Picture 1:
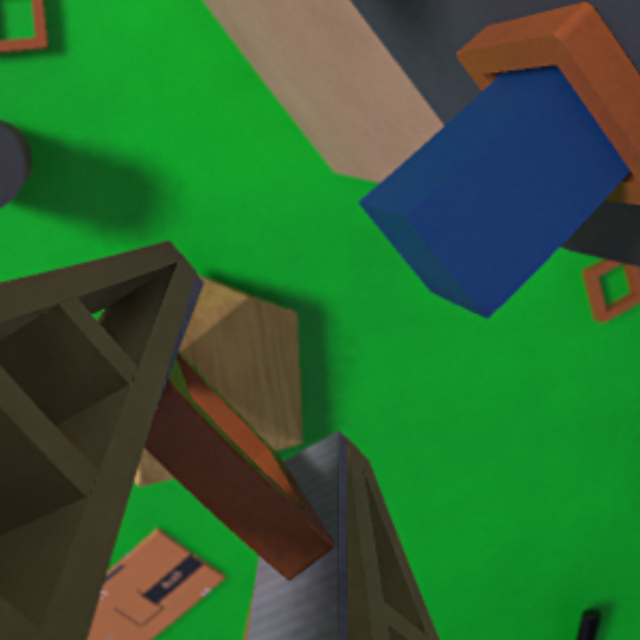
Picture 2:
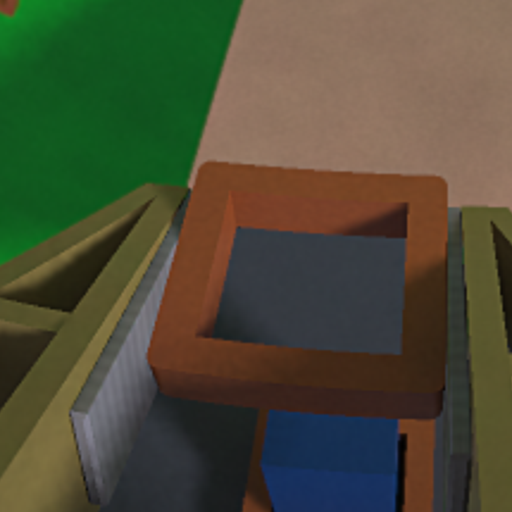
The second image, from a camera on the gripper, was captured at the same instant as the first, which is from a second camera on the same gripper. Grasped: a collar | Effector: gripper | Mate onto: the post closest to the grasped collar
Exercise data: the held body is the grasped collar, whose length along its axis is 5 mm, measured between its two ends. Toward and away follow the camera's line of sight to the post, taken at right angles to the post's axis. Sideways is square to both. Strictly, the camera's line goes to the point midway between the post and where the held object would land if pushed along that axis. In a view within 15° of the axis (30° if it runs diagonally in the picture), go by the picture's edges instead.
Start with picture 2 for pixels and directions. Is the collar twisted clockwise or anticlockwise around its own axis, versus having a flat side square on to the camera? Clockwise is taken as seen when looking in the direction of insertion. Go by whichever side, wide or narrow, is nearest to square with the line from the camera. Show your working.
Across its leading end, its midline runs from (183, 288) to (444, 309)
Square to the camera, that would run from (181, 309) to (441, 288)
So it's rolled about 11° clockwise
Answer: Clockwise

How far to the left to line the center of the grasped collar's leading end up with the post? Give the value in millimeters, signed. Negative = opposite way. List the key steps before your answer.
Leading end at (311, 302), post at (332, 416)
Gap along the axis ≈ 22.7 mm
Pushed straight on, it lands at (325, 419)
Its miss has a component of 8.0 px to the left
Scale that way ≈ 10.33 px/mm
Offset = 8.0 / 10.33 = 0.8 mm
Answer: -0.8

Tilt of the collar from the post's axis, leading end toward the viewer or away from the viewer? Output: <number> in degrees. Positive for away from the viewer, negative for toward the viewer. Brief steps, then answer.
Leading end at (311, 302)
10 mm back along its center line: (303, 230)
If it were straight, that would be at (304, 229)
The difference has a component of 0.2 px toward the viewer
At about 10.61 px/mm, that's 0.2 / 10.61 = 0.0 mm
Its tail end leans asin(0.0 / 10) = 0° that way
Answer: 0

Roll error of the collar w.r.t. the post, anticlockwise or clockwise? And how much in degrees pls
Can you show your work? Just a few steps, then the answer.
Across its leading end, its midline runs from (183, 288) to (444, 309)
Matched to the post, that would run from (183, 288) to (444, 309)
So it's rolled about 0°
Answer: 0 deg

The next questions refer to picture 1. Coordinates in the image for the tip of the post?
(419, 258)

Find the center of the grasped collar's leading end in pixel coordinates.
(234, 425)

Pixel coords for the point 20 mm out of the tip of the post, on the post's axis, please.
(251, 400)

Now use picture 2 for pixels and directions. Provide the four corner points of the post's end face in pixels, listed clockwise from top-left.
(277, 359), (400, 368), (394, 475), (260, 464)

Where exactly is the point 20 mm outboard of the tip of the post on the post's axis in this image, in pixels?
(322, 316)

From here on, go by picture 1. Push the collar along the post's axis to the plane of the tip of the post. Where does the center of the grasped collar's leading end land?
(425, 264)

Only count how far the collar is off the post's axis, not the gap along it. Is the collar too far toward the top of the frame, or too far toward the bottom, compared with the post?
Too far toward the bottom

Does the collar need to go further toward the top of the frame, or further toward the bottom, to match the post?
Further toward the top
